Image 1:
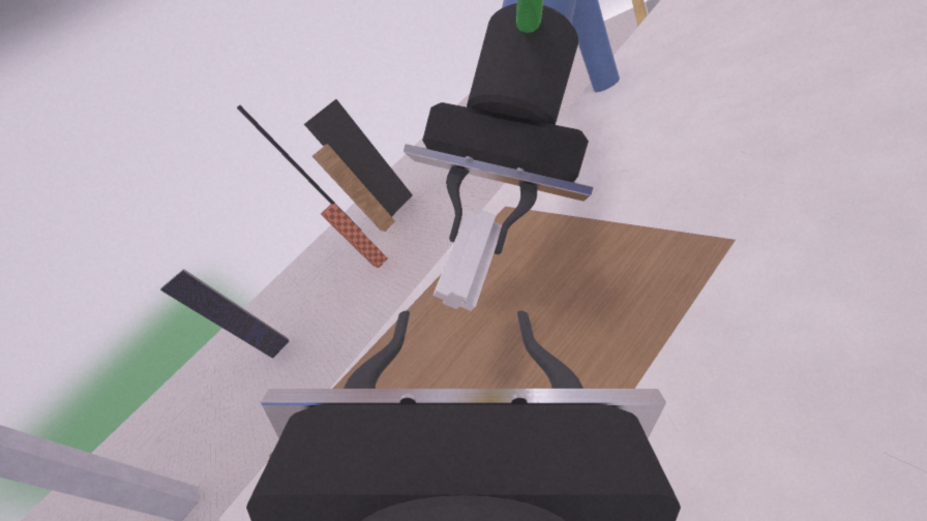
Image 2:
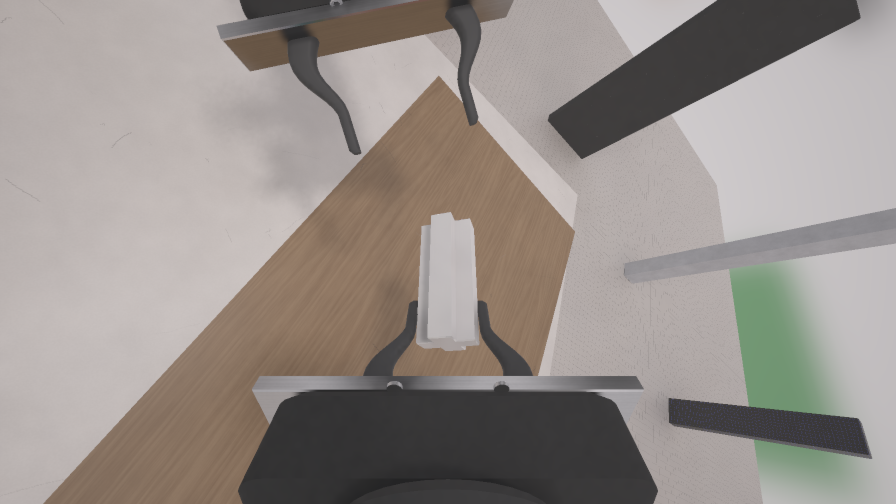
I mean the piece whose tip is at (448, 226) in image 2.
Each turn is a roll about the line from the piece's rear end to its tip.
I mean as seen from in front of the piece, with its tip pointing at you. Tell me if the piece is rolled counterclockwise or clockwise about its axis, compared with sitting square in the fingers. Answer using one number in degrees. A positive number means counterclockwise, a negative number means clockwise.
-16
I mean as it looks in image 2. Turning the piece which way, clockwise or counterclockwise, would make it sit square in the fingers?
Clockwise
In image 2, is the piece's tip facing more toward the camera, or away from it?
Away
